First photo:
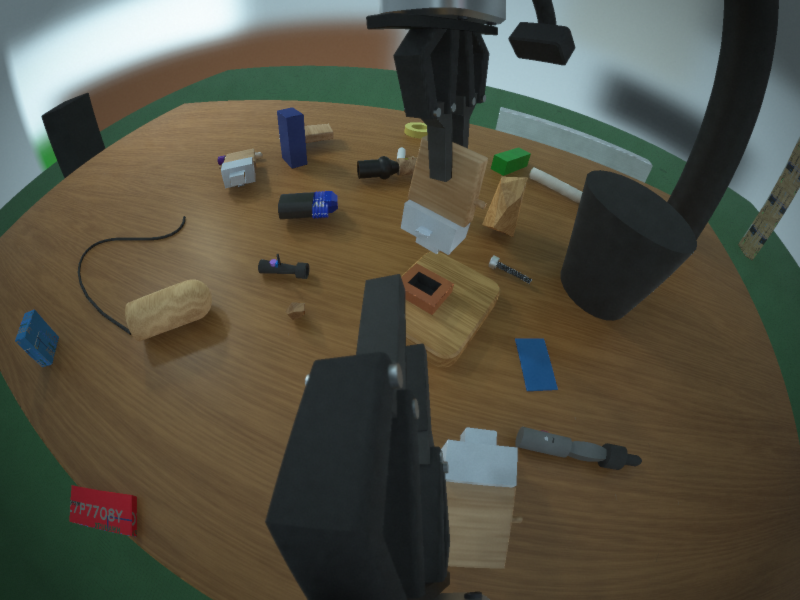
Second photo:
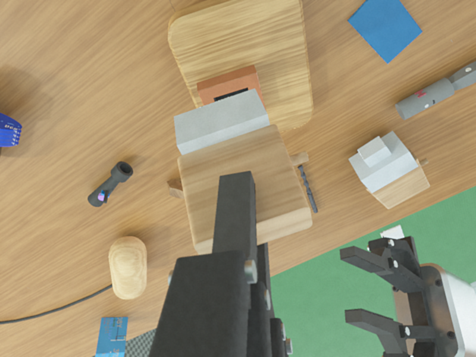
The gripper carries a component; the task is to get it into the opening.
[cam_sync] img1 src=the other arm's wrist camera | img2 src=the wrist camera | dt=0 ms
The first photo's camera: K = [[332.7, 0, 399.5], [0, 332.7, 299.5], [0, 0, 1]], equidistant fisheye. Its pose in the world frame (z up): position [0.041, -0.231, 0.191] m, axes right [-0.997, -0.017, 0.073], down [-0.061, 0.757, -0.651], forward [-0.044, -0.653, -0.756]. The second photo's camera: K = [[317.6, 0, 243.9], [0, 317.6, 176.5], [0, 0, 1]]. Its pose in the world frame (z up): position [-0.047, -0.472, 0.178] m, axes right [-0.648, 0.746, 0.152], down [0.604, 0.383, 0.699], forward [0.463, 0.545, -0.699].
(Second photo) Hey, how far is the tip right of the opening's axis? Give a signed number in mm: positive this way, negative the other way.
-8.7
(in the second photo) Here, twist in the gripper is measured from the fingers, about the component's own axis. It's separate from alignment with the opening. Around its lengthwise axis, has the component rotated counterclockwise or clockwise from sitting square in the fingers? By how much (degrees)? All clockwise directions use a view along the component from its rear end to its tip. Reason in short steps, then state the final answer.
Across its tip, its midline runs from [202, 117] to [234, 106]
Square in the fingers, that would run from [202, 117] to [234, 106]
So it's rolled about 0°
=> 0 deg
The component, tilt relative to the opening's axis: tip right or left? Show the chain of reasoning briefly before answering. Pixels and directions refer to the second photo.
Tip at [218, 111]
30 mm back along its center line: [229, 150]
If it were straight, that would be at [225, 151]
The difference has a component of 4.5 px right
At about 2.39 px/mm, that's 4.5 / 2.39 = 1.9 mm
Its rear end leans asin(1.9 / 30) = 4° that way, so its tip points left
=> Left
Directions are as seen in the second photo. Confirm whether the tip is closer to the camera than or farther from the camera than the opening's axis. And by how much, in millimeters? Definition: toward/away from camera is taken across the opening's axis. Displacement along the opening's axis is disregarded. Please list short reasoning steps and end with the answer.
The second photo: tip at [218, 111], opening at [234, 103]
The first photo: tip at [430, 244], opening at [424, 283]
Let g be the gap along the axis, d the offset away from the second photo's camera, and s the offset to the right in the second photo
s ≈ -8.7 mm
In the second photo it looks 2.0 mm out along the axis: 0.54 g + 0.84 d + 0.04 s = 2.0
In the first photo it looks 27.4 mm out along the axis: 0.7 g - 0.61 d - 0.37 s = 27.4
Solving: g = 23.7 mm, d = -12.4 mm
=> Closer, 12.4 mm
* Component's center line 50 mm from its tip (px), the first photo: [446, 182]
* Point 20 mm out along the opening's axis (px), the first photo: [428, 262]
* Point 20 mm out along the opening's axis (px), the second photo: [239, 124]
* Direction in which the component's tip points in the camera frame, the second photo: [-0.21, -0.68, 0.70]
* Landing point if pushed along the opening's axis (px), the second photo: [214, 87]
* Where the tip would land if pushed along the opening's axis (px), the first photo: [426, 268]
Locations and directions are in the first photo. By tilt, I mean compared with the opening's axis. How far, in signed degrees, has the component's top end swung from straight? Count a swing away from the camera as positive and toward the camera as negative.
-2°
